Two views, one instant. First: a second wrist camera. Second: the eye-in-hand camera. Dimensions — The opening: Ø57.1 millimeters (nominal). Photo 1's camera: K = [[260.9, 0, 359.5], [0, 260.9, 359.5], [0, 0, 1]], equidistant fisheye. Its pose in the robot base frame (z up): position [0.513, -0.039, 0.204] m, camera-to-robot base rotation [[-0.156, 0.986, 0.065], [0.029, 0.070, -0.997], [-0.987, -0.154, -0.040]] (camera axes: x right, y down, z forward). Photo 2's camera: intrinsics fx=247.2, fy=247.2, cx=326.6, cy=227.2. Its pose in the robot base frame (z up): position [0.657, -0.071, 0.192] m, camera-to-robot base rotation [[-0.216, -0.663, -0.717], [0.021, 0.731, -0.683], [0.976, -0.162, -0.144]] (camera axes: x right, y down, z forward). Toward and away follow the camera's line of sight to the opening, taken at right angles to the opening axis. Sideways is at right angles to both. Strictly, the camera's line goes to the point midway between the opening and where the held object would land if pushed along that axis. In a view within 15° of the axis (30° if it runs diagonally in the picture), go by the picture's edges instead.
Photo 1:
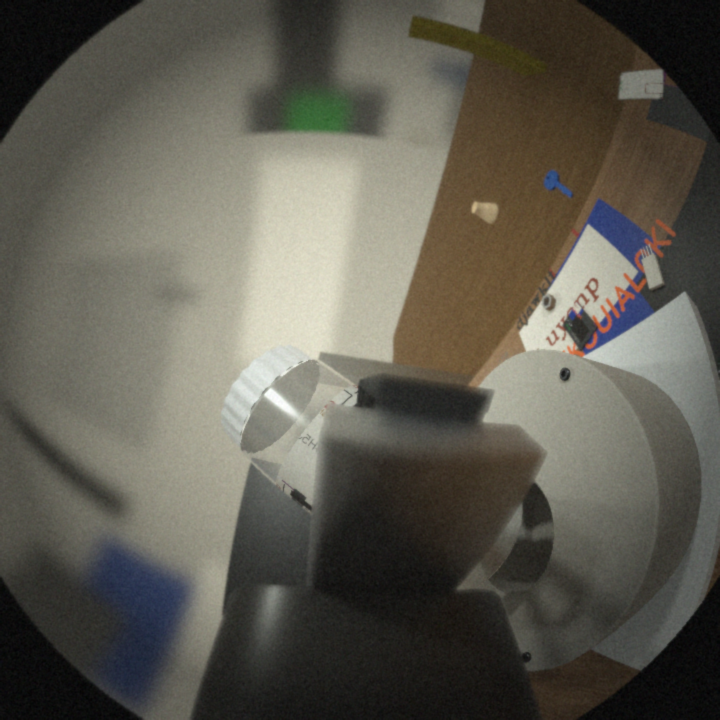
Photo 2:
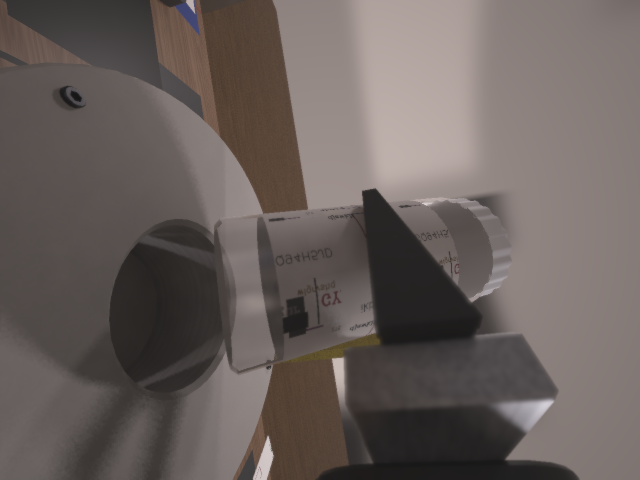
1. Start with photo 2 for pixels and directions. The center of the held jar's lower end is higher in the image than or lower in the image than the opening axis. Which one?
Higher
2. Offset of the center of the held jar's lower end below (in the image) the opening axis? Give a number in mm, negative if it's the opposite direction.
-0.9
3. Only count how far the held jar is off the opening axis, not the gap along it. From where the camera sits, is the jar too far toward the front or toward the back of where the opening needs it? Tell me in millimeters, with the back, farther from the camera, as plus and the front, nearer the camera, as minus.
-1.3 mm
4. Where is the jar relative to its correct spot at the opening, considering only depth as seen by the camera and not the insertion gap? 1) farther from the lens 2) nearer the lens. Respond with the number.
2
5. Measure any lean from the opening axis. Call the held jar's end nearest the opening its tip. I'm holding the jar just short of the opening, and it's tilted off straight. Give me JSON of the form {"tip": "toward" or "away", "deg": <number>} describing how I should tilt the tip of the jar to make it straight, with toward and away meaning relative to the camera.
{"tip": "away", "deg": 29}
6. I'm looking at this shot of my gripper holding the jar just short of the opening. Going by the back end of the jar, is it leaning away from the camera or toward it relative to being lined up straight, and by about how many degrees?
Away from the camera, 29°
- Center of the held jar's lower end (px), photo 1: (479, 541)
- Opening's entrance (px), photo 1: (505, 535)
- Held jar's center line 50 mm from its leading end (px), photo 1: (385, 485)
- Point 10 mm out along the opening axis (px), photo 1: (487, 538)
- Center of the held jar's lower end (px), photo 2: (223, 293)
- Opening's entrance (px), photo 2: (192, 300)
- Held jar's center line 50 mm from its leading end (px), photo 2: (348, 268)
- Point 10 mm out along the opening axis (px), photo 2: (217, 296)
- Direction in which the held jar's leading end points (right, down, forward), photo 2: [-0.93, 0.11, -0.36]
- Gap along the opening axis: 13.4 mm
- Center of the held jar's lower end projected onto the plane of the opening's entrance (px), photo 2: (190, 297)
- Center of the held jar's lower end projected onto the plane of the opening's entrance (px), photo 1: (504, 538)
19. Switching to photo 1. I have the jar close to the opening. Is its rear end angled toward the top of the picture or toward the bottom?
Top
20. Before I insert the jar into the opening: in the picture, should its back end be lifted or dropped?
Dropped
